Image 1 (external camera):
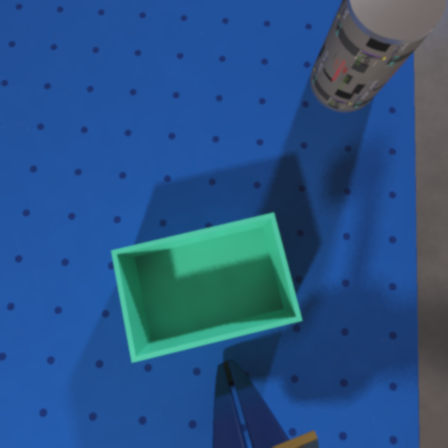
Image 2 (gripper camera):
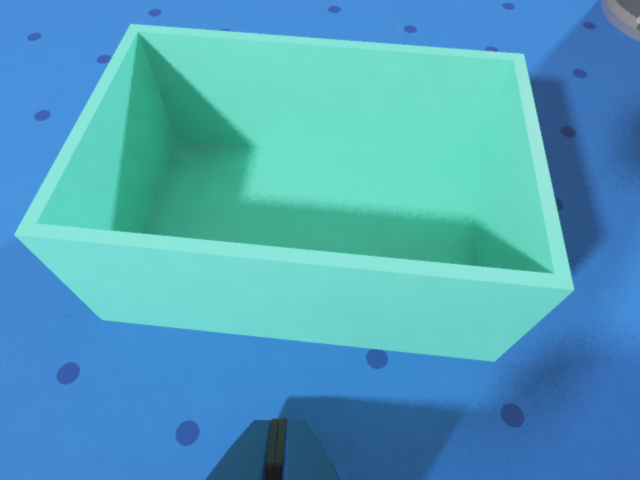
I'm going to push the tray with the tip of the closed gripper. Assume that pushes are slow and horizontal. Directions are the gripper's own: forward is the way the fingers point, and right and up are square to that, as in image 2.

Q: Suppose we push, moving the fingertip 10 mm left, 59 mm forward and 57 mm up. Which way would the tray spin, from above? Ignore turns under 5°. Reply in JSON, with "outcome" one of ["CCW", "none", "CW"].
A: {"outcome": "CW"}
